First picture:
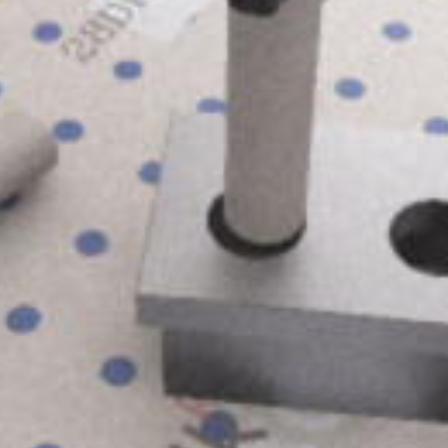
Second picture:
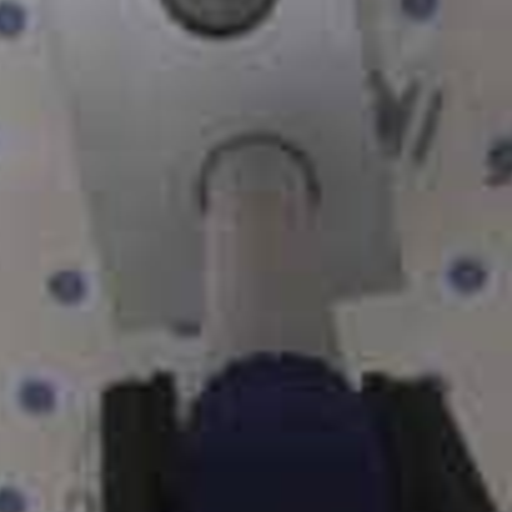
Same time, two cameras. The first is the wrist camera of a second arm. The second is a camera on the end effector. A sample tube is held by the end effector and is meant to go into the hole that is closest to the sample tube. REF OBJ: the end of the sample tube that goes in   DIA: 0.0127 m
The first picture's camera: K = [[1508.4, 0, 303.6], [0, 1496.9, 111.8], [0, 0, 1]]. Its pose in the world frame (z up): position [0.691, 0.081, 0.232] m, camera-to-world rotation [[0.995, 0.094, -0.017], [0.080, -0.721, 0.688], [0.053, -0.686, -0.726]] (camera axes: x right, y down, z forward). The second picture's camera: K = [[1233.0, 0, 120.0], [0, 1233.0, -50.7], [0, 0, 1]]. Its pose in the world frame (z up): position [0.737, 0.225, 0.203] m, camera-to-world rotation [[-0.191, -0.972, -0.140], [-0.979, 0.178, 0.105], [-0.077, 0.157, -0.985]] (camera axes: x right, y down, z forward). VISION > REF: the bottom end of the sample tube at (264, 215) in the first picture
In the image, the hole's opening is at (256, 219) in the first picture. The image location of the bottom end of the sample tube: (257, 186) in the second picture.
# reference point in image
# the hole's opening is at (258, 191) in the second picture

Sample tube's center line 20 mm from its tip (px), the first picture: (269, 128)
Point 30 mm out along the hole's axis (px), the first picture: (263, 86)
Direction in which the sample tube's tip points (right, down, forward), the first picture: [-0.05, 0.69, 0.72]
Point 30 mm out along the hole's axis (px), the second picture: (267, 291)
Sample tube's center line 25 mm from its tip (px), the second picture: (264, 267)
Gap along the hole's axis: 1 mm
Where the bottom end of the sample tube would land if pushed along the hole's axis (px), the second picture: (257, 182)
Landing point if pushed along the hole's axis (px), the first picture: (264, 220)
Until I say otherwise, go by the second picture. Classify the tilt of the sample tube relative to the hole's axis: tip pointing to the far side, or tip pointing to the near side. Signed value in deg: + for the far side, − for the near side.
0
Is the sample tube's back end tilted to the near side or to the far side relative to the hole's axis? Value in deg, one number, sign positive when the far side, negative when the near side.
0
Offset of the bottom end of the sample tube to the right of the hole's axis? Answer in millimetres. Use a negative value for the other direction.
0
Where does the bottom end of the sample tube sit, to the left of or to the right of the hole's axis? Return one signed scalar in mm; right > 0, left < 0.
0
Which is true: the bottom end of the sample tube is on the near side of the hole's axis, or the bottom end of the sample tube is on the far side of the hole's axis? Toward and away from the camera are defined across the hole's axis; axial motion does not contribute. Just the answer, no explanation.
Near side
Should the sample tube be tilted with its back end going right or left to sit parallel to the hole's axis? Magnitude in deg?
0 degrees
